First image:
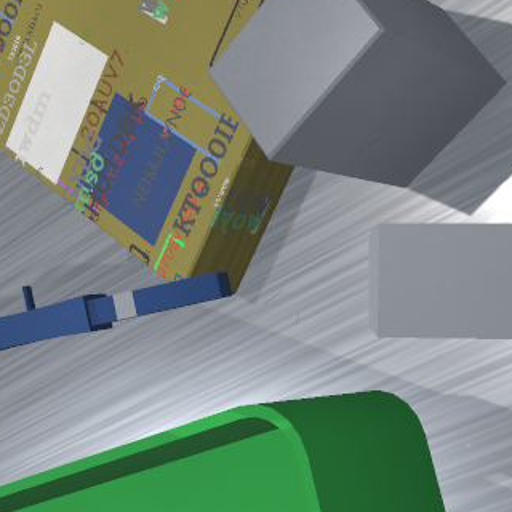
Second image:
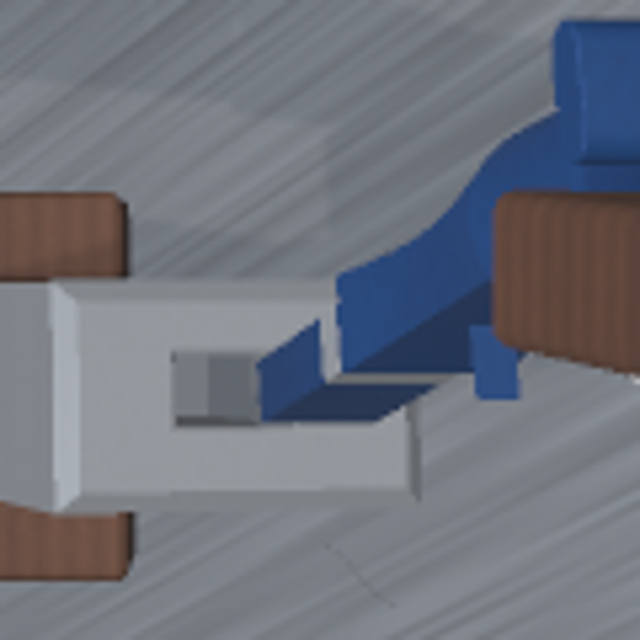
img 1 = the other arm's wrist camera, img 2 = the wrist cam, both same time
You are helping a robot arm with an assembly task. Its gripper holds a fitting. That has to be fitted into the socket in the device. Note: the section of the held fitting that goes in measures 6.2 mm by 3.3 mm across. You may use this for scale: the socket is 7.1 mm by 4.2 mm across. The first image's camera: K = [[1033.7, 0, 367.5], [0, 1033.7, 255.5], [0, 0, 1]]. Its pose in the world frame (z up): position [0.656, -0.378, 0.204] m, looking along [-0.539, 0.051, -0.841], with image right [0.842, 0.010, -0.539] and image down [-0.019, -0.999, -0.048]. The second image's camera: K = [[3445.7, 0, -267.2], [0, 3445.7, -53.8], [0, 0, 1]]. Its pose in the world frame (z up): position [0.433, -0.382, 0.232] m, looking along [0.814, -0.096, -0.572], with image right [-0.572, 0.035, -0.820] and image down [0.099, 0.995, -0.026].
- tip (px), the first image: [224, 284]
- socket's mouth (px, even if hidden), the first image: [377, 282]
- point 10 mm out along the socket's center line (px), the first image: [301, 282]
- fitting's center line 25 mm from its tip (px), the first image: [44, 324]
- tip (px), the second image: [313, 394]
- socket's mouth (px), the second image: [235, 390]
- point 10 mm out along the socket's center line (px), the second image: [288, 394]
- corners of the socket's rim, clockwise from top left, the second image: [176, 355], [292, 354], [294, 425], [178, 426]
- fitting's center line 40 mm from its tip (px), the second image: [597, 211]
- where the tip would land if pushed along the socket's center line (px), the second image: [205, 385]
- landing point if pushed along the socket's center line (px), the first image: [375, 285]
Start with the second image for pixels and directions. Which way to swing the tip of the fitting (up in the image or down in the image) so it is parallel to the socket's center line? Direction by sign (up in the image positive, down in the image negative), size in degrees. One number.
13
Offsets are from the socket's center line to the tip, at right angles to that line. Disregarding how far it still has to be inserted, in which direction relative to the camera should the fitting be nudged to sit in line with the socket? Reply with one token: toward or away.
away
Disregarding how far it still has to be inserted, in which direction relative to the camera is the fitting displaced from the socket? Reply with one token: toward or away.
toward
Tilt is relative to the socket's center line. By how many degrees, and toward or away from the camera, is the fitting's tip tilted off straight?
2 degrees, away from the camera.
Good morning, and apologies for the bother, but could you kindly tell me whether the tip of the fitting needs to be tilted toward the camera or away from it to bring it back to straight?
Toward
